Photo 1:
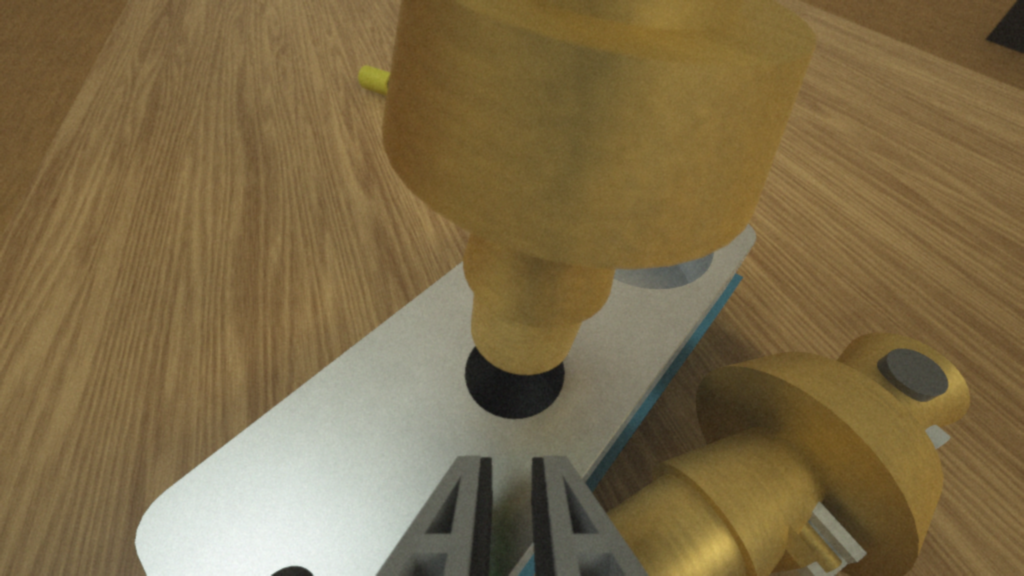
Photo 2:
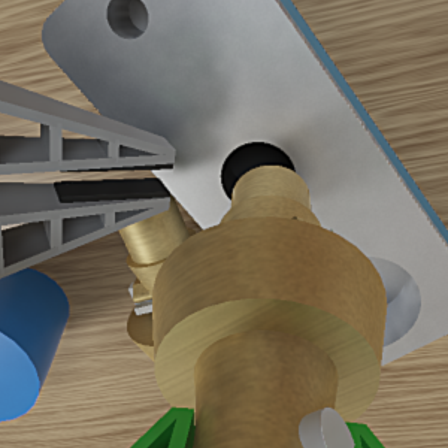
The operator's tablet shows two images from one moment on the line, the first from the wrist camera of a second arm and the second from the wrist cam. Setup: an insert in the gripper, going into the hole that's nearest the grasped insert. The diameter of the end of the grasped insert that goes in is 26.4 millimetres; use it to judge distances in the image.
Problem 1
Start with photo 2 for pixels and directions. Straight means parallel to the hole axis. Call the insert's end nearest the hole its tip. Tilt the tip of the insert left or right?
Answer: Right
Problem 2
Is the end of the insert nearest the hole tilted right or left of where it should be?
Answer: left
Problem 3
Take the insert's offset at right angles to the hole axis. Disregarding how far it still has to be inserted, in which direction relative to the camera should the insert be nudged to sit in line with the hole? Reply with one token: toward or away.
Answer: toward
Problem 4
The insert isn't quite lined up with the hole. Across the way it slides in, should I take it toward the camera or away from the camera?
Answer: toward
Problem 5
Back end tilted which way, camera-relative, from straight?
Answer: Away from the camera.
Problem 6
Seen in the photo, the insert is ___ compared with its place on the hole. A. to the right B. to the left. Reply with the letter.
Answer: A
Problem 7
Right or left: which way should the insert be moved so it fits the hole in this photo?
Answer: left
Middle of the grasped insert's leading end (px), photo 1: [521, 331]
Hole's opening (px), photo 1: [514, 370]
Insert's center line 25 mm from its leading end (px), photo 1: [538, 264]
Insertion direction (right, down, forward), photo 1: [0.01, 0.62, 0.78]
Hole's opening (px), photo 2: [258, 178]
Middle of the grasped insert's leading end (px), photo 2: [271, 198]
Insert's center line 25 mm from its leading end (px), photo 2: [269, 242]
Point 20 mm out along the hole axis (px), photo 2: [254, 200]
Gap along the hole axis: 11.0 mm
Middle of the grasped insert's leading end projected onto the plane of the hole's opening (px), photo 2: [271, 185]
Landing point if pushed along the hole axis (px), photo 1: [521, 352]
